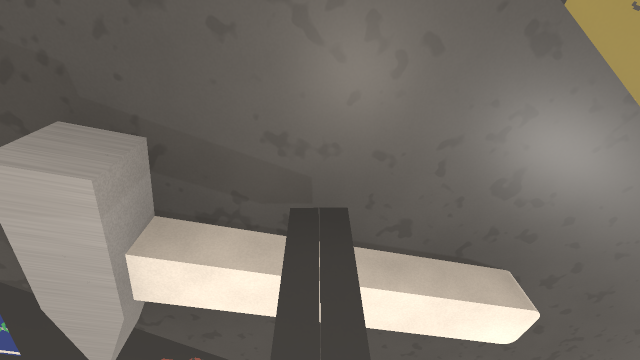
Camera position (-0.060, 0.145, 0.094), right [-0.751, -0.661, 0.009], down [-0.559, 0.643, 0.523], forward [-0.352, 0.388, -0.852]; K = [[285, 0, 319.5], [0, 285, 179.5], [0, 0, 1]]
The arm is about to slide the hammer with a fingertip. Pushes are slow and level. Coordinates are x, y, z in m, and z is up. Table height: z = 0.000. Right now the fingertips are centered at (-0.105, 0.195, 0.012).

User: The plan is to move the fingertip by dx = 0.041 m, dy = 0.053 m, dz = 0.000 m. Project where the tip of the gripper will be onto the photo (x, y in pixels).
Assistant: (149, 246)

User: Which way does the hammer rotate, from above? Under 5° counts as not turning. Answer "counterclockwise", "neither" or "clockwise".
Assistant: clockwise

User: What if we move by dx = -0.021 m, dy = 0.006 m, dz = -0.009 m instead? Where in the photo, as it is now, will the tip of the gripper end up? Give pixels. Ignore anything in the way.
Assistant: (345, 239)

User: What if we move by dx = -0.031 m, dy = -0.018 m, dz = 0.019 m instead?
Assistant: (427, 273)
